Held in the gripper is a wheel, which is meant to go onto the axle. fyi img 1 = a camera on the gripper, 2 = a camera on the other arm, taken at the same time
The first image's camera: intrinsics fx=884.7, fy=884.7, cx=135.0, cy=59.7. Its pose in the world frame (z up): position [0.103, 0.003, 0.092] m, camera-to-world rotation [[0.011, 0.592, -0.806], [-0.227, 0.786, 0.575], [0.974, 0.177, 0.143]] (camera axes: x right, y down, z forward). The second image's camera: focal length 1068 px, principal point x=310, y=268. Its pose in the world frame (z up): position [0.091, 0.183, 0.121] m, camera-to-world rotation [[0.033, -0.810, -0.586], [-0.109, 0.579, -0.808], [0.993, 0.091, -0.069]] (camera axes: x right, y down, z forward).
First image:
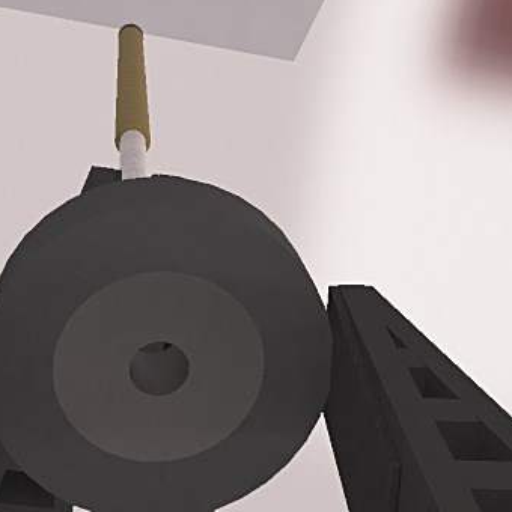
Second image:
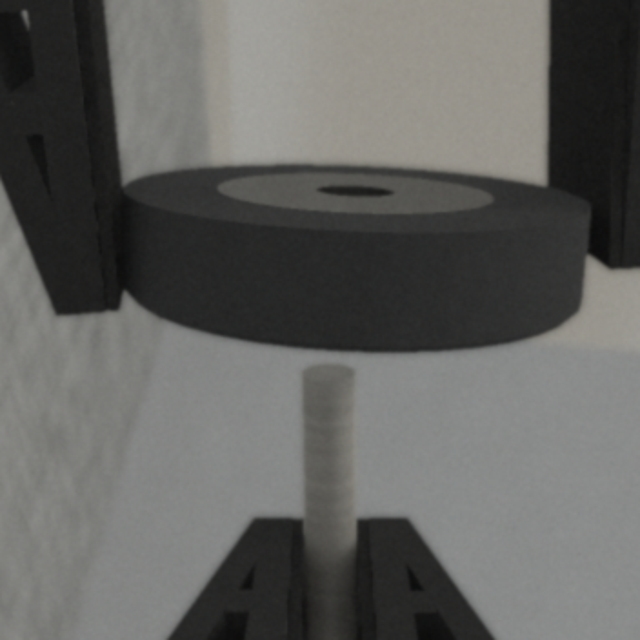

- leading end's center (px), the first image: x=152, y=328
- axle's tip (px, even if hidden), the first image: x=135, y=294
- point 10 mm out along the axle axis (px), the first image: x=136, y=332
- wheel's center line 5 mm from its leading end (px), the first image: x=156, y=348
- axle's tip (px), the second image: x=328, y=372
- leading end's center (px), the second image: x=350, y=290
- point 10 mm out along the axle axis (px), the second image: x=327, y=276
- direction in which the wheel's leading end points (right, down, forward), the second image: [-0.03, 0.98, 0.21]
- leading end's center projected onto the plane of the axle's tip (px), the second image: x=351, y=372
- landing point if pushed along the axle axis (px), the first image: x=151, y=296
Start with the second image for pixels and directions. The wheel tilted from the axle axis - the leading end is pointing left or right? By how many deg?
2.6 degrees left
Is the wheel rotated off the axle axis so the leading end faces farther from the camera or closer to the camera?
closer
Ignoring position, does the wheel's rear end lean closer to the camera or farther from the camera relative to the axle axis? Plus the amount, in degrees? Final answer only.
2.3 degrees farther
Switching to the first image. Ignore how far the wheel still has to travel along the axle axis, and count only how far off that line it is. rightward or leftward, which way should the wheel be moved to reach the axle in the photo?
leftward
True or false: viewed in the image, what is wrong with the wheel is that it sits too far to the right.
True
